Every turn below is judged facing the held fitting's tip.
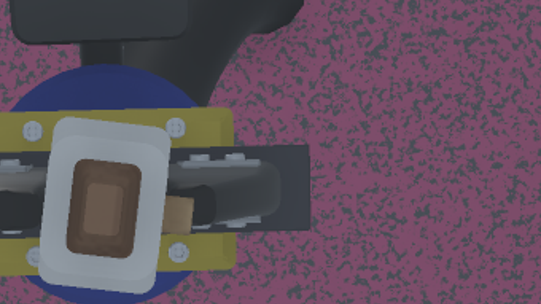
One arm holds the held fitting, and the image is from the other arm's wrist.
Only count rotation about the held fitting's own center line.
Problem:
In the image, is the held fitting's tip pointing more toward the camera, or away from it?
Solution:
Toward

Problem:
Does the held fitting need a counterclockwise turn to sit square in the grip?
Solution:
Yes

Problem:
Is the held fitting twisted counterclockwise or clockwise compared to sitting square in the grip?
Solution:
Clockwise
